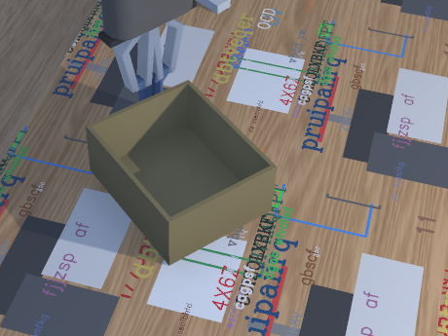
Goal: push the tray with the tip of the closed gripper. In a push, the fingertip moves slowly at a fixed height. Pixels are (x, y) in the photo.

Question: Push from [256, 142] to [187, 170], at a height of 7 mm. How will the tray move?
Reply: It slides, and turns counterclockwise by about 10° (seen from above).
